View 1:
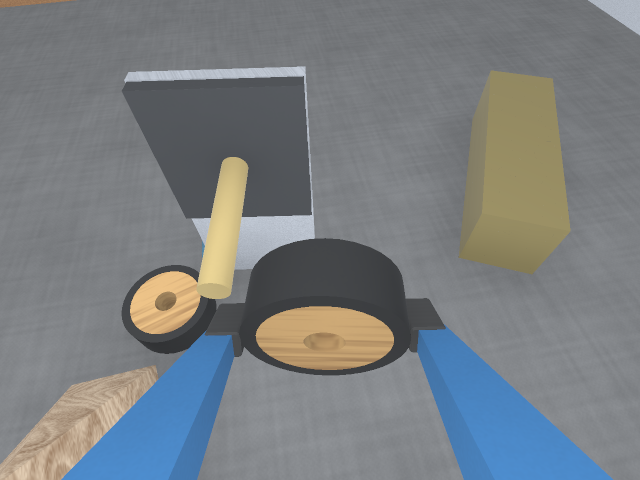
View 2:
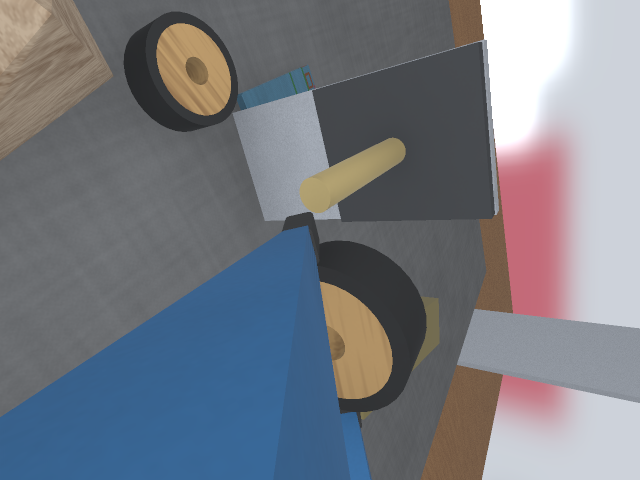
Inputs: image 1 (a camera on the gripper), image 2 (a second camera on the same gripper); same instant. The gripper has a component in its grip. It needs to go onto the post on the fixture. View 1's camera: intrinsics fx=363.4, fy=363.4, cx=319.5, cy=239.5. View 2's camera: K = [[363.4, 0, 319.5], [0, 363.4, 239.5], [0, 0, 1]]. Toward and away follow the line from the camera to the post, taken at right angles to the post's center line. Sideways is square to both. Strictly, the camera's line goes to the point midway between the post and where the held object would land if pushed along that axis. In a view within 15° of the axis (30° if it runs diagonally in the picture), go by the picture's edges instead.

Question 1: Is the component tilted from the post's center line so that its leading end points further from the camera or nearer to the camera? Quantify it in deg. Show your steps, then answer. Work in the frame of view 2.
If it were straight, the component would be seen about 46° from end-on
It's seen about 40° from end-on
Its rear end leans 46 - 40 = 6° nearer to the camera, so its leading end points further from the camera
So: Further, 6 deg
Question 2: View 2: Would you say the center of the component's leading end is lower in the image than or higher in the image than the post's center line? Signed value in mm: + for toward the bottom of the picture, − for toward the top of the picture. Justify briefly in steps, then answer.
Leading end at (352, 308), post at (314, 195)
Gap along the axis ≈ 2.5 mm
Pushed straight on, it lands at (356, 303)
Its miss has a component of 109.6 px toward the bottom of the picture
Scale that way ≈ 3.6 px/mm
Offset = 109.6 / 3.6 = 30.4 mm
So: +30.4
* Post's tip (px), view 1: (213, 291)
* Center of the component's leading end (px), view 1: (326, 286)
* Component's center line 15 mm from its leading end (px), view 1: (324, 336)
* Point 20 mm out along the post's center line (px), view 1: (202, 359)
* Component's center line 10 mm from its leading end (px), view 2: (337, 327)
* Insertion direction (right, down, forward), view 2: [0.54, -0.40, 0.73]
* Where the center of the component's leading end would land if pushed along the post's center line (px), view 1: (325, 279)
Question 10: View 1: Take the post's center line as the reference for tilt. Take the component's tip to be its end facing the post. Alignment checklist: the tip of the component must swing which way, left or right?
left
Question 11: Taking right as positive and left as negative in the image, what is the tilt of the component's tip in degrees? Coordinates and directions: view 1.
4°
